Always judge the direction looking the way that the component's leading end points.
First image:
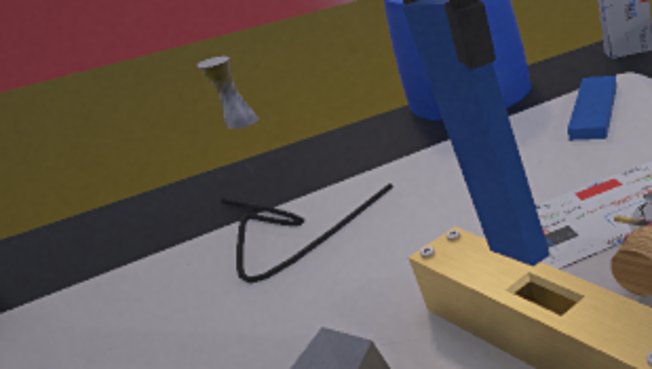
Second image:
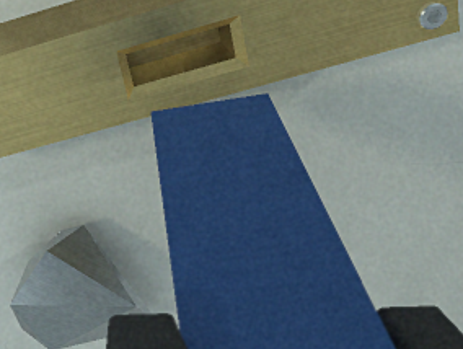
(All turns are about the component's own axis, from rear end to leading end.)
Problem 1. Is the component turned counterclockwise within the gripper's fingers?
Yes

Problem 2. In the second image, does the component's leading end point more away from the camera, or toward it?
Away
